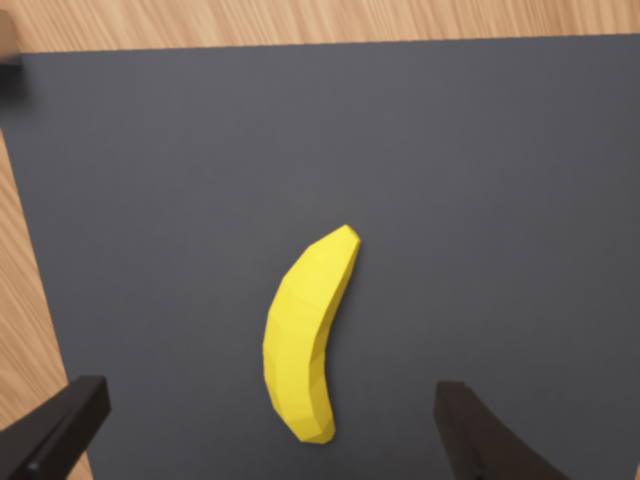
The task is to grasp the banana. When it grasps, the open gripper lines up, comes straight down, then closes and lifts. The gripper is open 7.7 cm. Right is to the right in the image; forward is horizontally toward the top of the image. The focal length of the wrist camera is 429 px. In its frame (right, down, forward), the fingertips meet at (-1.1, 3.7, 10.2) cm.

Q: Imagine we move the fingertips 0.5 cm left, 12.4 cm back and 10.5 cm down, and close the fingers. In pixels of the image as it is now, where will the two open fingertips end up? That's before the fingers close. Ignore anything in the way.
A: (221, 452) and (358, 454)

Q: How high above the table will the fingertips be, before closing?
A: 0.9 cm

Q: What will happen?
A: The fingers miss it, and close on air.

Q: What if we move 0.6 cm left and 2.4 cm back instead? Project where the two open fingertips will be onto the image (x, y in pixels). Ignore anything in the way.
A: (102, 470) and (403, 474)

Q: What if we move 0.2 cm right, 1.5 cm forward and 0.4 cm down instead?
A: (115, 330) and (444, 336)
